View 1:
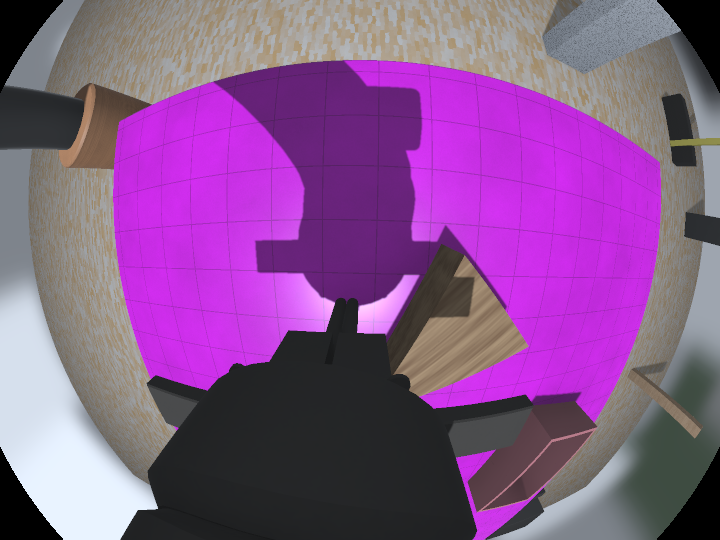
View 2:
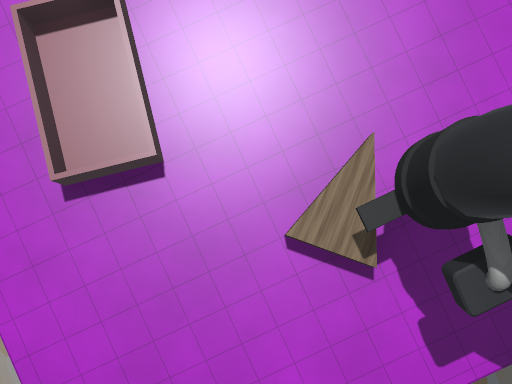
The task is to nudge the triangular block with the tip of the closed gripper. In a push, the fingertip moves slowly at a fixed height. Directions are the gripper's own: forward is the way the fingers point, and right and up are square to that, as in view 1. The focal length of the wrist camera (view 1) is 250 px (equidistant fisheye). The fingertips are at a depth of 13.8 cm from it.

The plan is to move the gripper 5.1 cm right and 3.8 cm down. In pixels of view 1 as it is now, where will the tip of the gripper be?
(428, 364)

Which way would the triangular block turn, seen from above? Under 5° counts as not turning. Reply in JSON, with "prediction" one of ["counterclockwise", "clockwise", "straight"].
{"prediction": "counterclockwise"}

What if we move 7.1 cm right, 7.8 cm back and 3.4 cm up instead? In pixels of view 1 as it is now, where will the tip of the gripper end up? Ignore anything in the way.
(575, 301)
